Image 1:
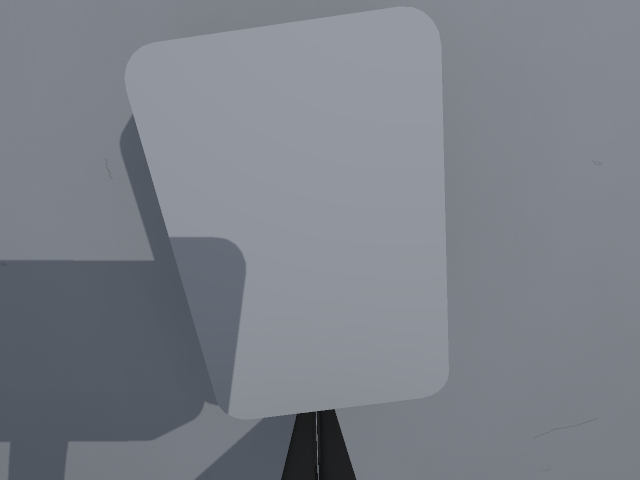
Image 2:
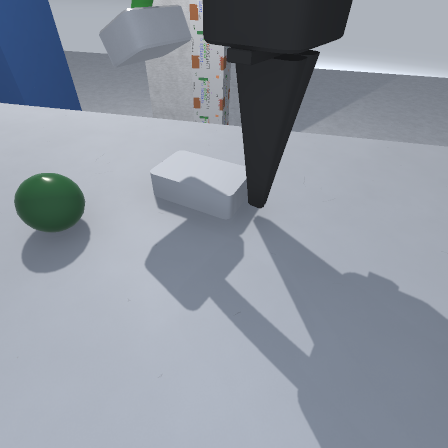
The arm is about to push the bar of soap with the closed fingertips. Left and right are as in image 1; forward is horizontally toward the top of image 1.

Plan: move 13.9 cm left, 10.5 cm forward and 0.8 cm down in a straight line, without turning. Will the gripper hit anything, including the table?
Yes
